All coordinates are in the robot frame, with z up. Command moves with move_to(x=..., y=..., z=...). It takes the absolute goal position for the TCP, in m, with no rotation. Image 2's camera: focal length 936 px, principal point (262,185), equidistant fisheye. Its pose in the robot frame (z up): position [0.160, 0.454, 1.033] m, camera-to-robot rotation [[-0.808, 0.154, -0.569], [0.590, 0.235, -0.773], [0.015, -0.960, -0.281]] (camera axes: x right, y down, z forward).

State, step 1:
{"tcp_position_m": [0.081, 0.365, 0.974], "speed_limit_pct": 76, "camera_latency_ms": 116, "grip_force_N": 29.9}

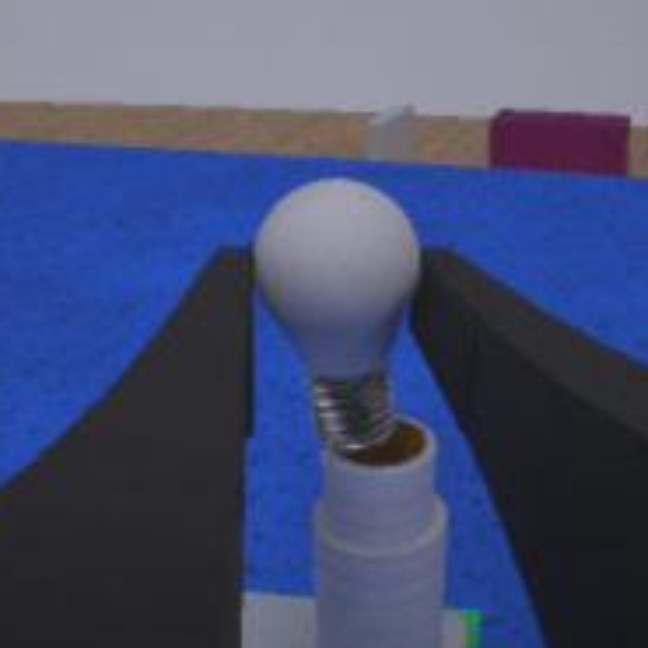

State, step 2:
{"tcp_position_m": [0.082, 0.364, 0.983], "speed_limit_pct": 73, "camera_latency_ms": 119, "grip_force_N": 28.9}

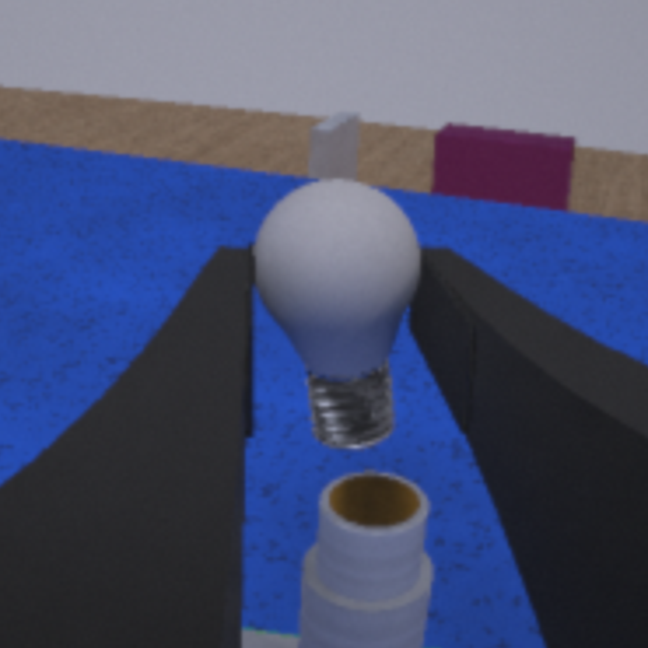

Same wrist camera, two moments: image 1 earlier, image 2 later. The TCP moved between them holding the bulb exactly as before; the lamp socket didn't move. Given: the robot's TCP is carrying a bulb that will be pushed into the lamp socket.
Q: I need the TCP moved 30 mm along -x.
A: move_to(x=0.052, y=0.364, z=0.983)
